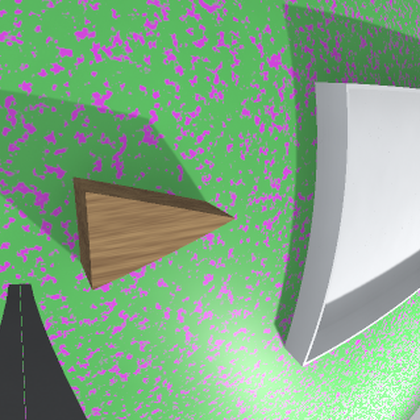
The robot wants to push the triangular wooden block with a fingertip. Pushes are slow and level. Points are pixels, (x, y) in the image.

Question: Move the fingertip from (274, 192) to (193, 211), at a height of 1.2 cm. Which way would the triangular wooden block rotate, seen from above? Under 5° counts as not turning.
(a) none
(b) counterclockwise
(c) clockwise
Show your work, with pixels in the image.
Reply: In the image, it goes mostly left.
The center of mass is at (133, 223).
The push's line passes through the center of mass.
Pushing left, through the center of mass, slides it with almost no turn.
Answer: a
